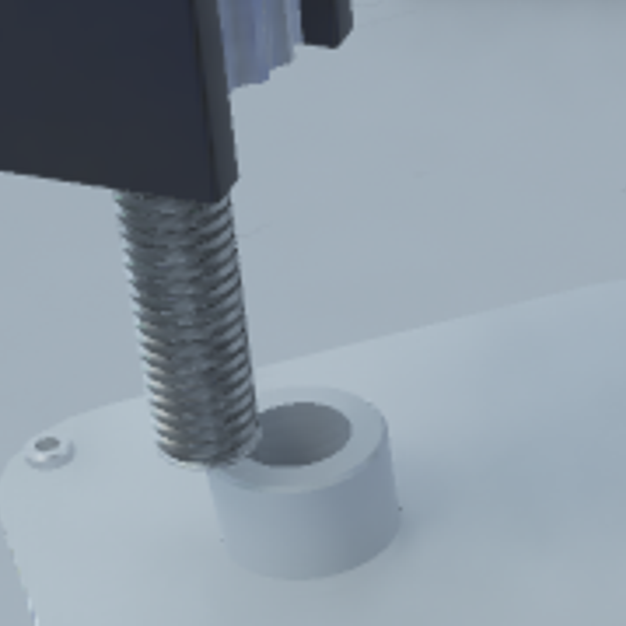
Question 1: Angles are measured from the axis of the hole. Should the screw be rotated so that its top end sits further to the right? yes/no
no

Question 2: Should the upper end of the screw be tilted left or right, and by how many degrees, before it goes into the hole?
Left, 3.2 degrees

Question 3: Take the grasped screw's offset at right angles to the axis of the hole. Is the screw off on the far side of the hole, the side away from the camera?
No

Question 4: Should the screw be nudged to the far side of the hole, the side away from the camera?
Yes

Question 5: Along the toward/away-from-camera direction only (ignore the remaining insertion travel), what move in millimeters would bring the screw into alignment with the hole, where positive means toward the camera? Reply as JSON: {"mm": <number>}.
{"mm": -3.6}

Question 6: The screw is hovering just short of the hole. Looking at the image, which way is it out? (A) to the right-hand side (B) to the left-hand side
B

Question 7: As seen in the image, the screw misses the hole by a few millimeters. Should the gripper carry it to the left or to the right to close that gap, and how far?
To the right, 6.5 mm
